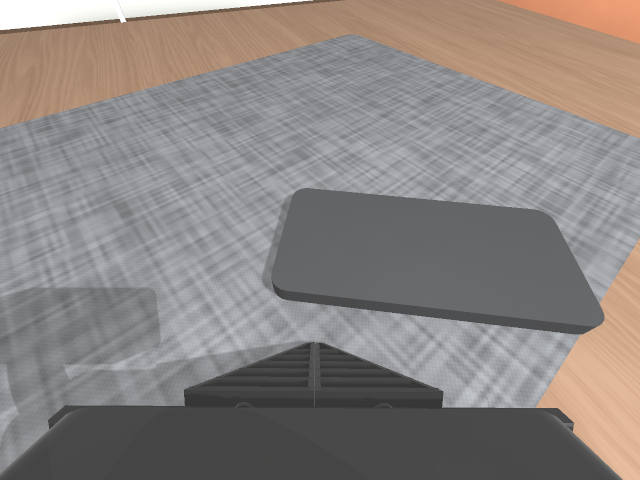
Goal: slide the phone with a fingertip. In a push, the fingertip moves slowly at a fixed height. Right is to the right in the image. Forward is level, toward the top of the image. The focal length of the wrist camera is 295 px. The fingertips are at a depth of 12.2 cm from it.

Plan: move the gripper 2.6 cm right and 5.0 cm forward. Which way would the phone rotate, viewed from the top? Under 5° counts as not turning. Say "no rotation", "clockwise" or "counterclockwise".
clockwise
